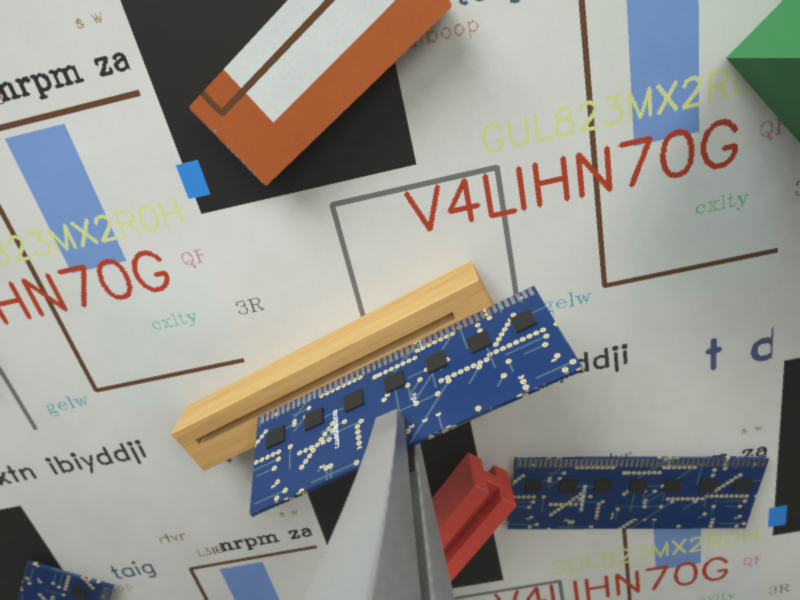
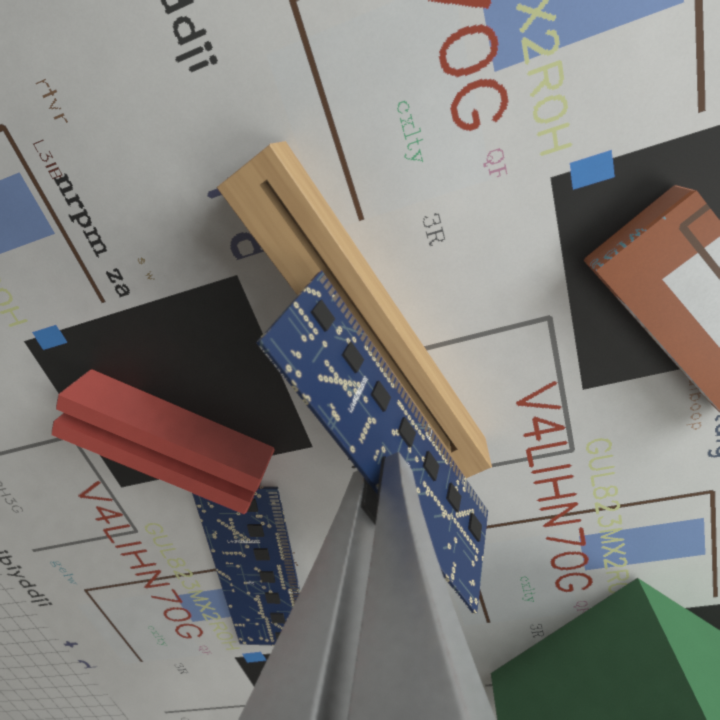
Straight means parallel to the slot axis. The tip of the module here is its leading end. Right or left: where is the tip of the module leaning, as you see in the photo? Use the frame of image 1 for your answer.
left

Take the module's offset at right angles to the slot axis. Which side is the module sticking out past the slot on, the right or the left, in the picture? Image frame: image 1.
right

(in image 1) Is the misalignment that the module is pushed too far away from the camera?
No

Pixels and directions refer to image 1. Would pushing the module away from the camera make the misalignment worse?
No

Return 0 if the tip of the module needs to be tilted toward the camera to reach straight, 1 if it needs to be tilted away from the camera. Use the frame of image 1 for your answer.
1
